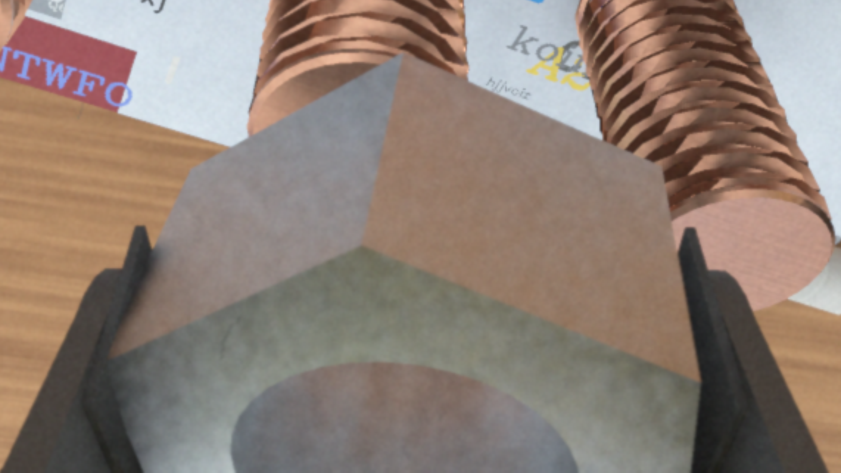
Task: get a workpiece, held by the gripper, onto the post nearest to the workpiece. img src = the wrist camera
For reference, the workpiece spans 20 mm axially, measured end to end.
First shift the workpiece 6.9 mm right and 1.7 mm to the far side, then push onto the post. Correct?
No. That move goes the wrong way. Swing the workpiece's rear end 6° right and 6° to the far side, pivoting on its leading end. Shift the workpiece 6.9 mm left and 1.7 mm to the far side. Then guide it straight on.
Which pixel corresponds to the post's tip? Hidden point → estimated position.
(359, 143)
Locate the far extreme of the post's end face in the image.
(360, 213)
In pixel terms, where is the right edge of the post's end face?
(465, 146)
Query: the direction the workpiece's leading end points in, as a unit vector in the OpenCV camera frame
[0.11, -0.55, 0.82]
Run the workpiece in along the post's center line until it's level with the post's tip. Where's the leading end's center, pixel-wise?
(427, 133)
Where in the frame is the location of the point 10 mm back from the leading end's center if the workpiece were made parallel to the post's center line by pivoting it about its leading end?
(431, 364)
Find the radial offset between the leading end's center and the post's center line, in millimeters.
7.1
